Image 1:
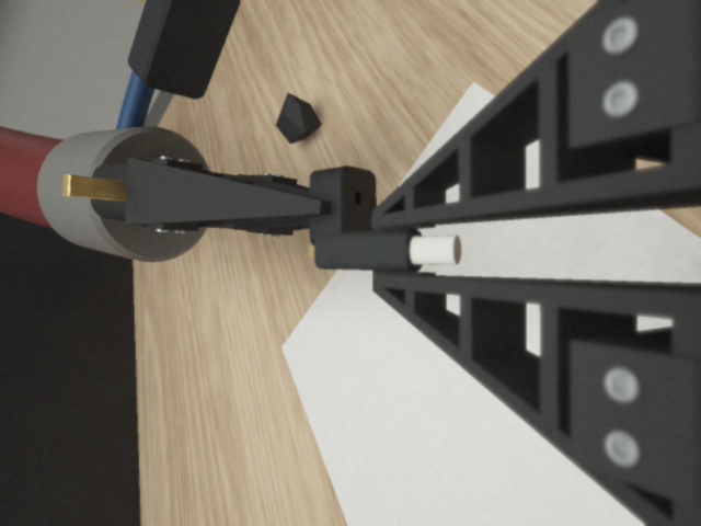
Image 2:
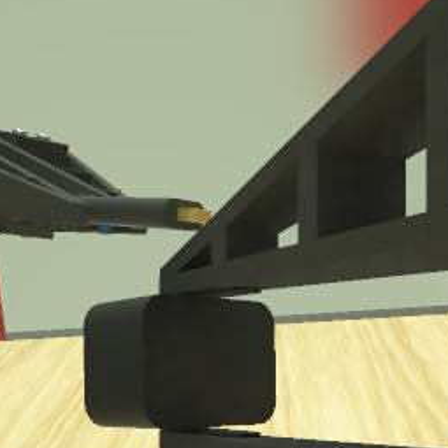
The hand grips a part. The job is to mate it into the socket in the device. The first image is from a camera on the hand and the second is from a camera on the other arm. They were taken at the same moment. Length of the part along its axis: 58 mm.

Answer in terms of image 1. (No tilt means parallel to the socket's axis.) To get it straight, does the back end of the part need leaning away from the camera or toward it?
Away from the camera
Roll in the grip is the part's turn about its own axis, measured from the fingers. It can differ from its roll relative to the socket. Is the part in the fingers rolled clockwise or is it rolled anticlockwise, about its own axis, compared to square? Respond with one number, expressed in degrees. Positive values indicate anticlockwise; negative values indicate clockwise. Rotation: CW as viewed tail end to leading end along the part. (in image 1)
0
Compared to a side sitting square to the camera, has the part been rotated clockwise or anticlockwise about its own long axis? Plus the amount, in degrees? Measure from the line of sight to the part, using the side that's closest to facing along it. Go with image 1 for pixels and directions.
Hard to tell from this view: probably between 30° clockwise and 10° anticlockwise. I'd look again from closer, or from another side.
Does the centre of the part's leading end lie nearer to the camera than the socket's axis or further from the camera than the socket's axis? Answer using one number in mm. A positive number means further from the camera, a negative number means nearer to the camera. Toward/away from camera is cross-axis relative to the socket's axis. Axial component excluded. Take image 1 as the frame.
-28.7
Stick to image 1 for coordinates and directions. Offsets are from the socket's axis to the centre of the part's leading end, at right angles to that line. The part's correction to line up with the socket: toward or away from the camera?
Away
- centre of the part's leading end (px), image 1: [312, 252]
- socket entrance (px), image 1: [358, 197]
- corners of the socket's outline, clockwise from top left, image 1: [355, 191], [360, 192], [360, 203], [356, 203]
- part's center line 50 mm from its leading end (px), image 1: [429, 250]
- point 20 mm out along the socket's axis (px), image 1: [404, 193]
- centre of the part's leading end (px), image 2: [203, 215]
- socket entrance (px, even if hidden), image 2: [134, 356]
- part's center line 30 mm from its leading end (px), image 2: [110, 211]
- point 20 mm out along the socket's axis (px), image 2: [68, 361]
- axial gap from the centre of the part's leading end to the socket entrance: 3.0 mm
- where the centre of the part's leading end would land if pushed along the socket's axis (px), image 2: [214, 212]
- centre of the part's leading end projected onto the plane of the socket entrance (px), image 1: [305, 252]
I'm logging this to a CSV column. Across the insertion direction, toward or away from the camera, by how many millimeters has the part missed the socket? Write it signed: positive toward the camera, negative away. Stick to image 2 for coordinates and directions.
-24.6
